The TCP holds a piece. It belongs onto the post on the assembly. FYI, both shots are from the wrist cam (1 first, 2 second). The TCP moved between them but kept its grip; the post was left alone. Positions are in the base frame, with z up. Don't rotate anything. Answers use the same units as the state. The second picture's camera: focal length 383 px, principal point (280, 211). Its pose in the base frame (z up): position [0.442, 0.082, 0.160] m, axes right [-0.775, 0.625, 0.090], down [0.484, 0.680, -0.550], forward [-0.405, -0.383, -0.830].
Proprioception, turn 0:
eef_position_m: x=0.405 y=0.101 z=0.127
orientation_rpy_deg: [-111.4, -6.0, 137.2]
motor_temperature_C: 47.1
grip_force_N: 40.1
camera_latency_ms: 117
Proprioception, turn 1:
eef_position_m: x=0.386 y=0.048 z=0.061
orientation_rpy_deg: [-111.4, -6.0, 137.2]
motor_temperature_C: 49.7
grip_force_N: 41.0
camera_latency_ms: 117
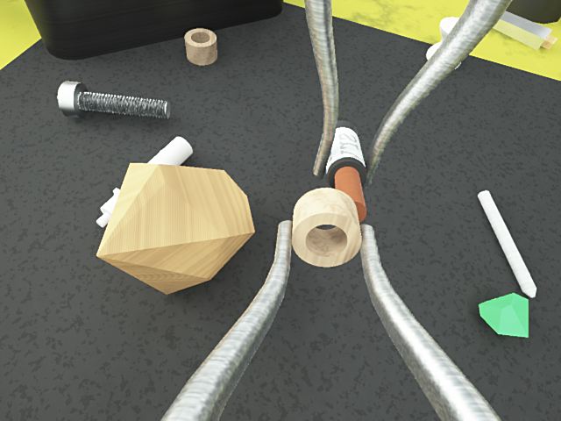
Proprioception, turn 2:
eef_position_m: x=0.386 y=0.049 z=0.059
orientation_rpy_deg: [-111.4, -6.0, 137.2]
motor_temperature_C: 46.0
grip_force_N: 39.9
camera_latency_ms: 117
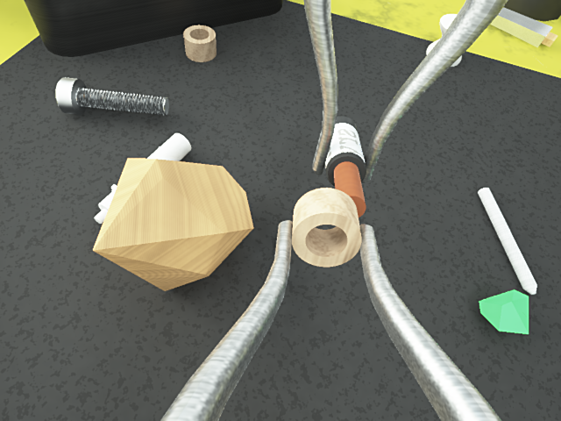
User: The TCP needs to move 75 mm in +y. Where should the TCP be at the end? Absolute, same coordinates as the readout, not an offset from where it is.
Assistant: x=0.386 y=0.124 z=0.059
